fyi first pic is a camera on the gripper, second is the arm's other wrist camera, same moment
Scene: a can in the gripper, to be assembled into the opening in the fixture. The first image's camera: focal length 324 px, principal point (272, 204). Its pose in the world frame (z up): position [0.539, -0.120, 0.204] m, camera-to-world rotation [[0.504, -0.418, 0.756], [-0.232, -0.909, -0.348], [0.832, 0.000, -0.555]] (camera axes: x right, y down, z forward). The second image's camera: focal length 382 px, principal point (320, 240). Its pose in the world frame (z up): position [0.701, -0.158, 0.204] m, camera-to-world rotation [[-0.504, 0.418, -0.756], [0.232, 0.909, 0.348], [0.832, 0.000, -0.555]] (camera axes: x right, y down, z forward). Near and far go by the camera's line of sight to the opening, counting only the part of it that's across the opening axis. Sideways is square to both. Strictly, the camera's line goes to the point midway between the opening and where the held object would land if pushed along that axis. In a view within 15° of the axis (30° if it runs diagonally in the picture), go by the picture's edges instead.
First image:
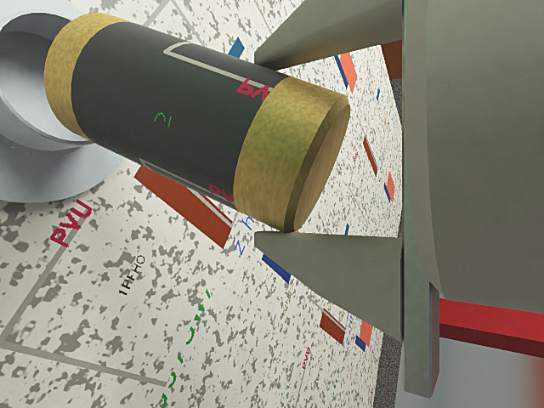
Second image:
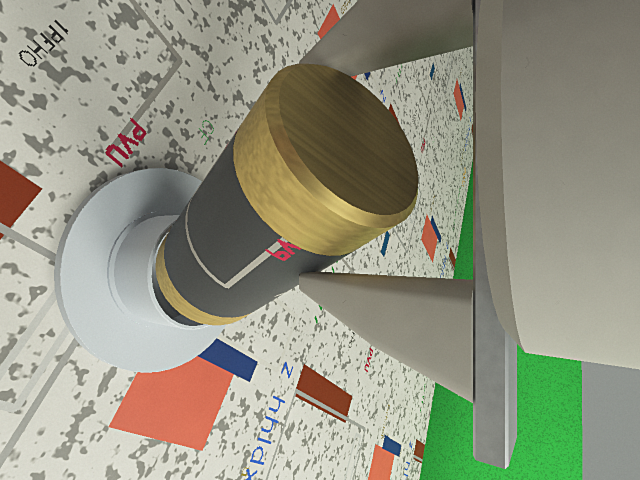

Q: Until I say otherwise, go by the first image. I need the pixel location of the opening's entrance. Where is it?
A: (69, 79)
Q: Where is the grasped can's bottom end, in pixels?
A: (99, 79)
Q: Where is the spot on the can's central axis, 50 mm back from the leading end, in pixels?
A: (216, 126)
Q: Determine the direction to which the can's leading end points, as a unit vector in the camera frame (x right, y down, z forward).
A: [-0.88, -0.40, 0.25]
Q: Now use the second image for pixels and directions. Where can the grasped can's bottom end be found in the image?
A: (213, 271)
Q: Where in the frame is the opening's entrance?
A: (201, 271)
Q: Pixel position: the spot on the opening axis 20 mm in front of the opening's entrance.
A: (235, 273)
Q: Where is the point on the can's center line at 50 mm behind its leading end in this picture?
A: (275, 212)
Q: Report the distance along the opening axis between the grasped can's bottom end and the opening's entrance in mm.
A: 12.4 mm
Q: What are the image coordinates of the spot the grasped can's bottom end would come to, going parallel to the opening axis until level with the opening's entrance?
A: (192, 269)
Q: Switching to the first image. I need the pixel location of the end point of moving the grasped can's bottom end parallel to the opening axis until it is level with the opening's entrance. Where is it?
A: (81, 85)
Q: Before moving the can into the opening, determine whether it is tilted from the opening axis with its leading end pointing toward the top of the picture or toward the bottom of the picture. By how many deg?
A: up, 30°
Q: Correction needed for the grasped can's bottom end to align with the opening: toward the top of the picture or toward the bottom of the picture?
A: up
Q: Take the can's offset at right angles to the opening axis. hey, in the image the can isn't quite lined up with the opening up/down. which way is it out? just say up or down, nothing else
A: down
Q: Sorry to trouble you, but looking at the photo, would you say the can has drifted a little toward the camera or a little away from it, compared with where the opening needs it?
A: away
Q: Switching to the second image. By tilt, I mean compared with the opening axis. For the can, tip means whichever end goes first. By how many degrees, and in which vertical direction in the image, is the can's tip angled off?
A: 21° down
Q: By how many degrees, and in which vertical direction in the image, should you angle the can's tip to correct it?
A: 21° up
